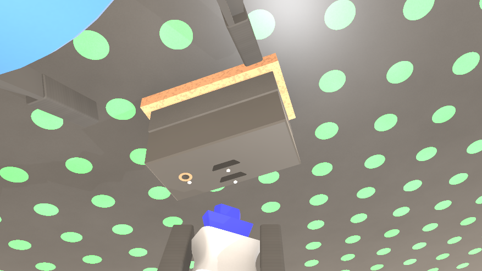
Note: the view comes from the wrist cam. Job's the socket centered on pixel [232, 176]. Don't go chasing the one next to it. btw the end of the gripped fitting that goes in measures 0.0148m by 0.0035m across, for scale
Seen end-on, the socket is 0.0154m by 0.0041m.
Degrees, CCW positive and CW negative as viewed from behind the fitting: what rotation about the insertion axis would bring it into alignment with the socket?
46°

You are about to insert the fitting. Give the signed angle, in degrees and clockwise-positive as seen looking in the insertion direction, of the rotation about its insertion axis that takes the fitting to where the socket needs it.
-46°

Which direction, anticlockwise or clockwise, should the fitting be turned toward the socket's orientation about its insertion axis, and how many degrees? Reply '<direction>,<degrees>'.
anticlockwise,46

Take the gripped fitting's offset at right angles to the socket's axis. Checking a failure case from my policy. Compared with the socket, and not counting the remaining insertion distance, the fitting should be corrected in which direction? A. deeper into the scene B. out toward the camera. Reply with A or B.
B

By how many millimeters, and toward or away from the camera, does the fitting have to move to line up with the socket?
6.0 mm toward the camera.

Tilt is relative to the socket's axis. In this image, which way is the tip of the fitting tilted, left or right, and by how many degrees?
Right, 8 degrees

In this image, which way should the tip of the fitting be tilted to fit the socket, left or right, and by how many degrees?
Left, 8 degrees

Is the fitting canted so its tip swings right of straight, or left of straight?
Right

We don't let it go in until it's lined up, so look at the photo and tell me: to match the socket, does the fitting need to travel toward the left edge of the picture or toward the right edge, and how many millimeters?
Toward the right edge, 3.1 mm

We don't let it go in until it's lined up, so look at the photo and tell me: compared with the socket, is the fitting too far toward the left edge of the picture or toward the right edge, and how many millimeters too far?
Toward the left edge, 3.1 mm
